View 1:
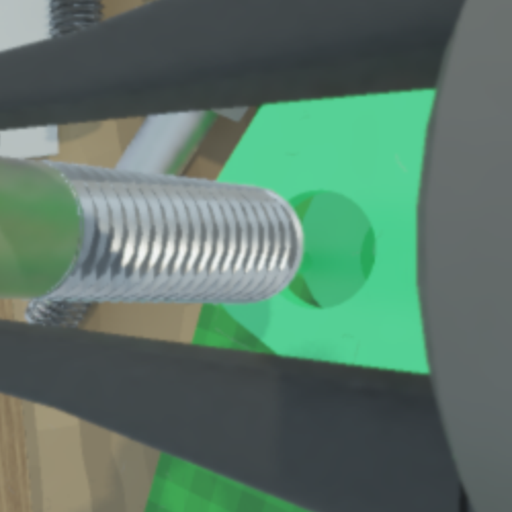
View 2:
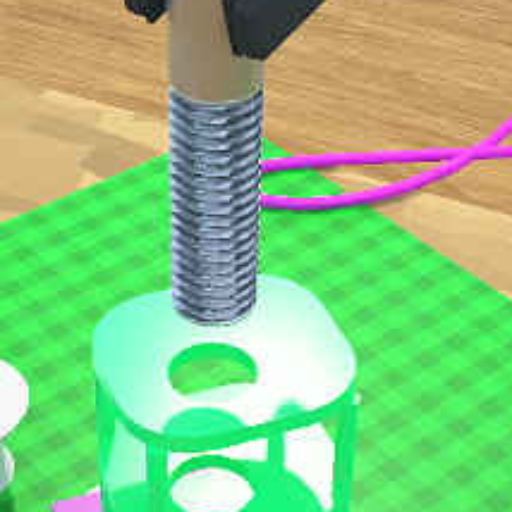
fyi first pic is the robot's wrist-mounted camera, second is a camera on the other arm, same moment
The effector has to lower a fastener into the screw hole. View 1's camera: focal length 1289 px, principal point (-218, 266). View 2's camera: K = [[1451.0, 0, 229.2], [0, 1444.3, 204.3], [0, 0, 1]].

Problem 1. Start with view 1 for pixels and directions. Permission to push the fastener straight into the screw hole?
Yes. It's lined up and straight, so guide it straight in.
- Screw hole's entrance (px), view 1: (316, 249)
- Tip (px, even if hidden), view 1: (251, 245)
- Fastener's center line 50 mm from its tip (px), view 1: (62, 232)
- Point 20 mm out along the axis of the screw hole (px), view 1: (256, 245)
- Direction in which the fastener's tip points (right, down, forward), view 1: [0.77, 0.03, 0.63]
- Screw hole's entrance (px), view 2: (212, 372)
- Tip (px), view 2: (213, 301)
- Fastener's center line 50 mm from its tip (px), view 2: (215, 113)
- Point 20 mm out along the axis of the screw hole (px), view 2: (213, 306)
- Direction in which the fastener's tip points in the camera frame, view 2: [-0.01, 0.81, 0.58]
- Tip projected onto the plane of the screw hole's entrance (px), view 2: (213, 372)
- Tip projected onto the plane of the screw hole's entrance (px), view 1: (316, 249)
